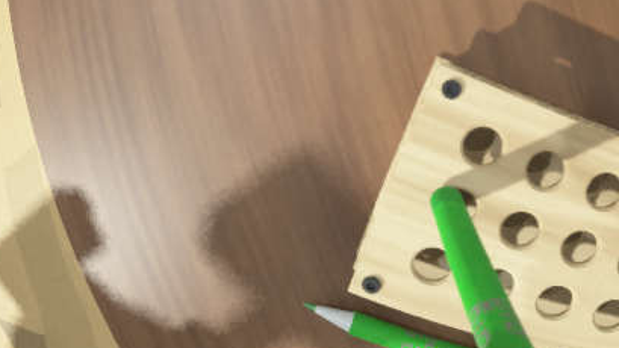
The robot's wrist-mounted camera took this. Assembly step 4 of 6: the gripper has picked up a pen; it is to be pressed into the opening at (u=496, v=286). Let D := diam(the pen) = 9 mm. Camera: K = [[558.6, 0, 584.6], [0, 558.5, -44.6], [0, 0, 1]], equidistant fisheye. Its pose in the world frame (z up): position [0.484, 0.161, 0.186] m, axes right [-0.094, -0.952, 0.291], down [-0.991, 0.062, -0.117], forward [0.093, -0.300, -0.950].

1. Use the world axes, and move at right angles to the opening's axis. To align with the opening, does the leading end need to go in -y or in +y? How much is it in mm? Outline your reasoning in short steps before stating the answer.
Move right ≈ 7.4 mm, along [0.10, -0.99, 0.00]
Move away from the camera ≈ 31.4 mm, along [-0.99, -0.10, 0.00]
y: 7.4 × -0.99 + 31.4 × -0.1 = -10.5 mm
Answer: -y, 10.5 mm
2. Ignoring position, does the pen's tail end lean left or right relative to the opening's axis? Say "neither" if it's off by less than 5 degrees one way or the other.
neither
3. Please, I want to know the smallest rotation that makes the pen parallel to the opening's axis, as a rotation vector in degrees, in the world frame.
[-4, 8, 0]
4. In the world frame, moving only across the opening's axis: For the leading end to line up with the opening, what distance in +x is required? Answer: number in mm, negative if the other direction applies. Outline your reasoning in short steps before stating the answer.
Move right ≈ 7.4 mm, along [0.10, -0.99, 0.00]
Move away from the camera ≈ 31.4 mm, along [-0.99, -0.10, 0.00]
x: 7.4 × 0.1 + 31.4 × -0.99 = -30.3 mm
Answer: -30.3
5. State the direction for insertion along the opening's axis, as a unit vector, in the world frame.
[0.00, 0.00, -1.00]
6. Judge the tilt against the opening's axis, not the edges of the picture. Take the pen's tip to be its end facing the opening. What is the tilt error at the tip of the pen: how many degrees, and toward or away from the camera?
8° toward the camera
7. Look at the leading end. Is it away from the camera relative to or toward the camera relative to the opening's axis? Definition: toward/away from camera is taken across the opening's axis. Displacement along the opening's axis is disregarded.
Toward
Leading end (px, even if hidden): (445, 199)
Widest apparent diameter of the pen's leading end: 25 px
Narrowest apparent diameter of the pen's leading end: 22 px
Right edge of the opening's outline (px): (515, 281)
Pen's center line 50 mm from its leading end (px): (485, 300)
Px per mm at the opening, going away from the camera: 2.9
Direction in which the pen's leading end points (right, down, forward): [-0.37, -0.01, 0.93]
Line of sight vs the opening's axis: 28 degrees
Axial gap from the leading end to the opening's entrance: 1.9 mm
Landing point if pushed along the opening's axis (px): (445, 197)
